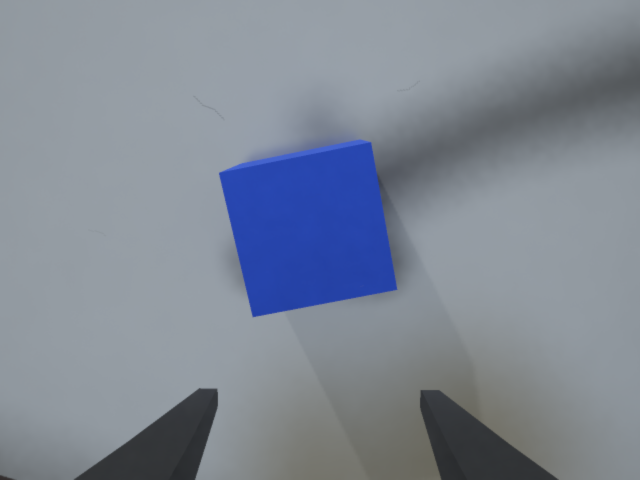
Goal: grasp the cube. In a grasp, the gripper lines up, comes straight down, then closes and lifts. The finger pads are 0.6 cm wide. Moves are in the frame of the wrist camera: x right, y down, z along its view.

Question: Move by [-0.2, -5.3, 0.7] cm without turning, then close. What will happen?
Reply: It's held firmly, and lifts cleanly.
